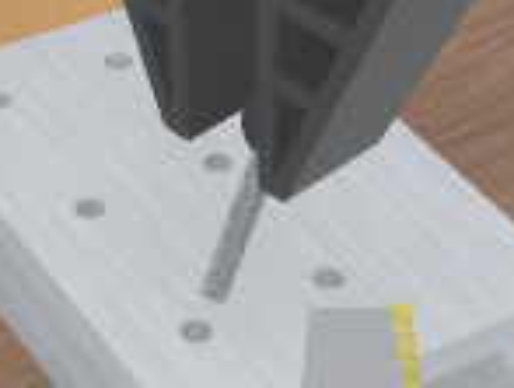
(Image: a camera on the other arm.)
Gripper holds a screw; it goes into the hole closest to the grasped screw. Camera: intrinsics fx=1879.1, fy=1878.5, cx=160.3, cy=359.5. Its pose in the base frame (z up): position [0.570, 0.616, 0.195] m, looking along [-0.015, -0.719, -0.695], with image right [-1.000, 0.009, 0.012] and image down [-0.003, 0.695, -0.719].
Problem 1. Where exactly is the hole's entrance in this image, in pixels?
(195, 331)
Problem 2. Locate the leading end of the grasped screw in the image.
(212, 295)
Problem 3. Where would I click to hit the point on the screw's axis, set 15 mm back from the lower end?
(249, 200)
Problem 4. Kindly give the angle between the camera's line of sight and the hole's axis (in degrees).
47°
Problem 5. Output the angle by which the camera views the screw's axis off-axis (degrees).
63°
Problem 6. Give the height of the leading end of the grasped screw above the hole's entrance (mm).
3.3 mm
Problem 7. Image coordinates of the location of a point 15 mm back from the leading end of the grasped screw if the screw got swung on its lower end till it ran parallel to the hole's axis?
(216, 209)
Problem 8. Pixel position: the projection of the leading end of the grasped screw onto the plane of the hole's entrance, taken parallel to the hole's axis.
(211, 313)
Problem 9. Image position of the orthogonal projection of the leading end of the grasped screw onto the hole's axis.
(196, 313)
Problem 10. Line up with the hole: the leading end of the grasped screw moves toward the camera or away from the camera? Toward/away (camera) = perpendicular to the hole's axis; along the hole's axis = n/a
toward
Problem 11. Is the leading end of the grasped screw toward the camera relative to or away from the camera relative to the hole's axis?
away
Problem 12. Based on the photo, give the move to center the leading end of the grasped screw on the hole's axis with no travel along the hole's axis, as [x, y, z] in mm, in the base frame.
[2.2, 3.5, 0.0]
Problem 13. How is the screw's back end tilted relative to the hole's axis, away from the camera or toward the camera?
away
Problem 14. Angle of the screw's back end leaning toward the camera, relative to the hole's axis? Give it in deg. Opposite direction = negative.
-14
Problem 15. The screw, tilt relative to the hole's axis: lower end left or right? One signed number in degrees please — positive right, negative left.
-17
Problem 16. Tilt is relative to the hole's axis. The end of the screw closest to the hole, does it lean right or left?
It leans left.
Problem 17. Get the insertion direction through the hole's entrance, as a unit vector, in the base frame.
[0.00, 0.00, -1.00]
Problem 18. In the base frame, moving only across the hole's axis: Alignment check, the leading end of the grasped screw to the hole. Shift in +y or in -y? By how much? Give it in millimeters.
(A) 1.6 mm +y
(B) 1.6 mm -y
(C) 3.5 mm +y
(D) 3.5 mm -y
C
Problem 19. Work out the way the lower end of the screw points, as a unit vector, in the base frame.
[0.30, 0.22, -0.93]
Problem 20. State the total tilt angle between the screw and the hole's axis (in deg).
22°
